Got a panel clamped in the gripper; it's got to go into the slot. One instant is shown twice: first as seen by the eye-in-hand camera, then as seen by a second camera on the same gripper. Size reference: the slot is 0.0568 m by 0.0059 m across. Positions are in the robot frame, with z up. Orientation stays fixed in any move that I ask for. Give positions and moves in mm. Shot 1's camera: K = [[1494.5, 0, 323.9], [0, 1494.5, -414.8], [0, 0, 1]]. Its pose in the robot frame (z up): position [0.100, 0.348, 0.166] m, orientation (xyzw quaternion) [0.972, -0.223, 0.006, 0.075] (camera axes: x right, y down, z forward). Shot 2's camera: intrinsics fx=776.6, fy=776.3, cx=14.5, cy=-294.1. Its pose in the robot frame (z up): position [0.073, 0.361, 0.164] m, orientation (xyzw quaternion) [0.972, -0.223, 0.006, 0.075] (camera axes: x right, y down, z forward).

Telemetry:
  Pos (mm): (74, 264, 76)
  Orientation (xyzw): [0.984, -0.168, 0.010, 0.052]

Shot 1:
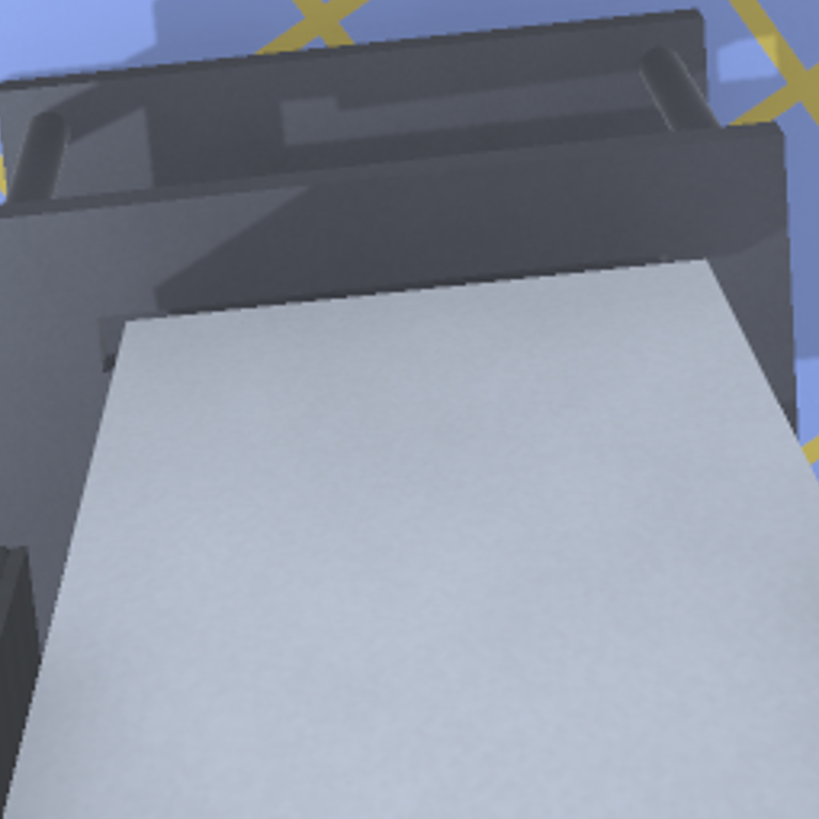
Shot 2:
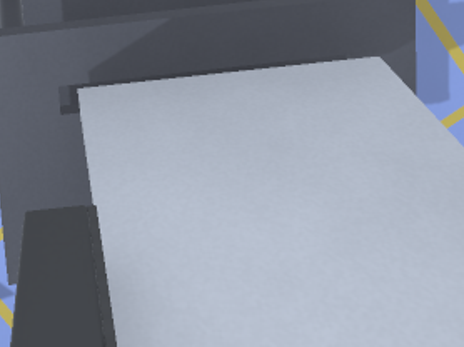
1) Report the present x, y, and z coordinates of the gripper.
(74, 264, 76)

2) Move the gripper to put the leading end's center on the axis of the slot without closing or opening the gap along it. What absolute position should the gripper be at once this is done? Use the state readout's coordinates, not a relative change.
(70, 263, 76)

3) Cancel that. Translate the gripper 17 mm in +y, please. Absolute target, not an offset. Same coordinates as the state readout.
(74, 281, 76)

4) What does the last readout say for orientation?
[0.984, -0.168, 0.010, 0.052]
